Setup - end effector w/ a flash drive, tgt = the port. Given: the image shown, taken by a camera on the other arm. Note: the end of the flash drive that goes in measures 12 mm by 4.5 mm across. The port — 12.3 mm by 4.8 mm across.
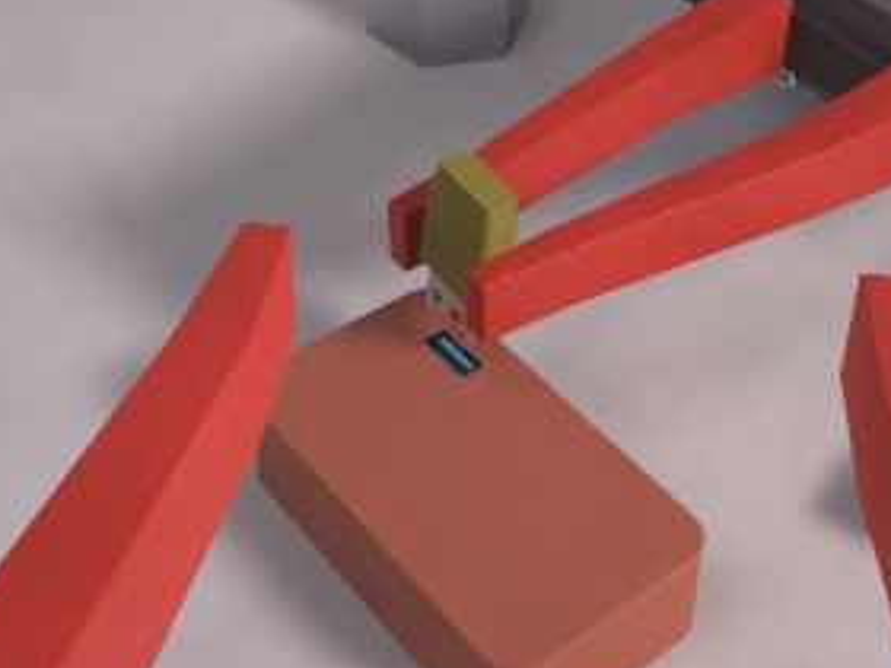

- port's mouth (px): [452, 353]
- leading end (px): [452, 323]
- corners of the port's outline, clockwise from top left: [422, 340], [443, 328], [483, 366], [462, 378]
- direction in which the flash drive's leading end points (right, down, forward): [-0.20, 0.75, 0.63]
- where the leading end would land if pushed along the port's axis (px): [452, 353]
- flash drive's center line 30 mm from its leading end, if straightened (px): [449, 195]
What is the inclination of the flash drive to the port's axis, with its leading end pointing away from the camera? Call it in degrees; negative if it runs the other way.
1.9
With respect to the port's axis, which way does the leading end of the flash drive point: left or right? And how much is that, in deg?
left, 8.0°
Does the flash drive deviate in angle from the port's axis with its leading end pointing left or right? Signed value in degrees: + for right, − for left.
-8.0
